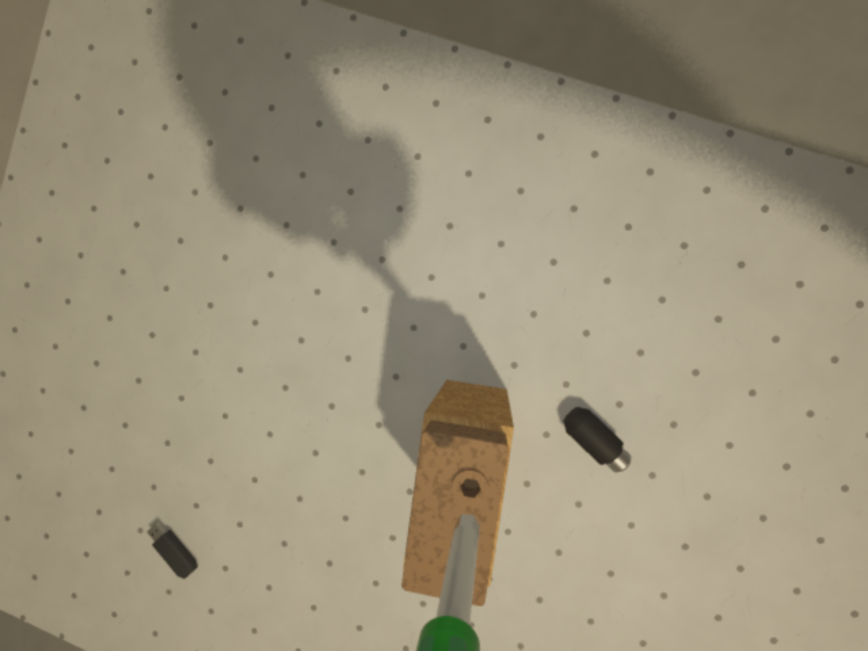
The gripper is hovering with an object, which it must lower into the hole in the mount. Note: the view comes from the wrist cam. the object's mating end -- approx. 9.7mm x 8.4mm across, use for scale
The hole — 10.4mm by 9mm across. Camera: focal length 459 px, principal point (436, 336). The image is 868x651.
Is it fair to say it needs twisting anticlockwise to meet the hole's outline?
No

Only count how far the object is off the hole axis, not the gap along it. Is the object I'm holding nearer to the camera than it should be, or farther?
It's nearer than it should be.

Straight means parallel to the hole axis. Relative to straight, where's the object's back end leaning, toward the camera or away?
It's leaning away from the camera.
